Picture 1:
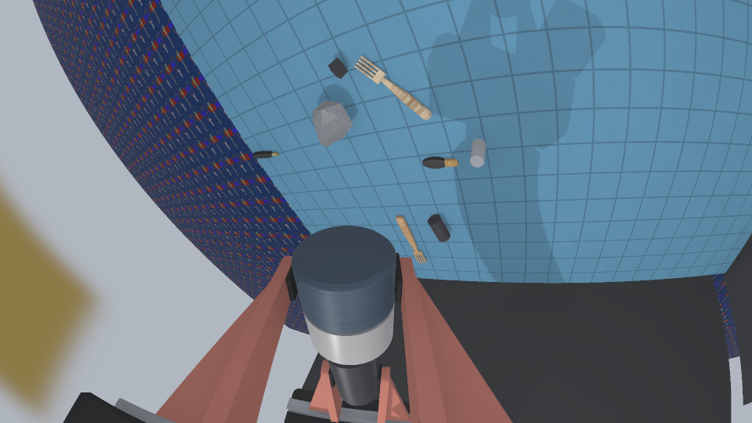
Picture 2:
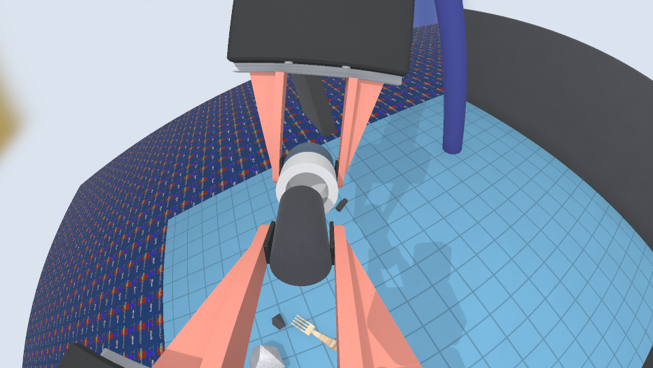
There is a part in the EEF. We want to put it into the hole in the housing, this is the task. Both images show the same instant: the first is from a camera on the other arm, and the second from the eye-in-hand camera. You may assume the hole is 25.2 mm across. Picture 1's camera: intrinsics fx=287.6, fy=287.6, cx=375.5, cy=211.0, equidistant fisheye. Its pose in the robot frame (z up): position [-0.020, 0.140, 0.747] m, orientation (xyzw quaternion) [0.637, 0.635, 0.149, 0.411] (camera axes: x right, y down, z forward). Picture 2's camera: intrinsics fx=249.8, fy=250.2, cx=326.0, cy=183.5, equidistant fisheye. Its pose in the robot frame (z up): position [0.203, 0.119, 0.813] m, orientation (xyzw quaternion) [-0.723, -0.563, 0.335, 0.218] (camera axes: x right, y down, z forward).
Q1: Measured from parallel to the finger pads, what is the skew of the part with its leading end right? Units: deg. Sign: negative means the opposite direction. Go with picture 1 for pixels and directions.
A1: -4

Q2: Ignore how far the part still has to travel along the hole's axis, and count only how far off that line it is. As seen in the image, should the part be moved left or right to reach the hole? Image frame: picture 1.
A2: Right

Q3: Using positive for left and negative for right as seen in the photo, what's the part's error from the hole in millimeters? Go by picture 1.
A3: +2.2 mm

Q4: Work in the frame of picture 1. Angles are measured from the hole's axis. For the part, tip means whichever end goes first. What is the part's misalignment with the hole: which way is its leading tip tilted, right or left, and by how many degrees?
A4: Left, 2 degrees

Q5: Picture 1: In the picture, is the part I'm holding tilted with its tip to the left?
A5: Yes

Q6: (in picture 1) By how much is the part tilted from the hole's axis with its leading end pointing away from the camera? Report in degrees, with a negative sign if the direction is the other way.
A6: 1
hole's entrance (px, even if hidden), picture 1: (351, 330)
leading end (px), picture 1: (349, 348)
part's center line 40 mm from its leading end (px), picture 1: (357, 384)
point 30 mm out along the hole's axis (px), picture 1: (355, 364)
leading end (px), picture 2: (301, 205)
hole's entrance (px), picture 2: (306, 192)
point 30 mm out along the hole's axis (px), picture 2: (304, 221)
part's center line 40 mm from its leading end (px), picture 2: (300, 256)
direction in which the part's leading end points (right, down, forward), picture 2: [-0.08, -0.42, 0.91]
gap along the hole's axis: 15.1 mm
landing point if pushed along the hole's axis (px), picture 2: (302, 192)
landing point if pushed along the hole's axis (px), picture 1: (346, 329)
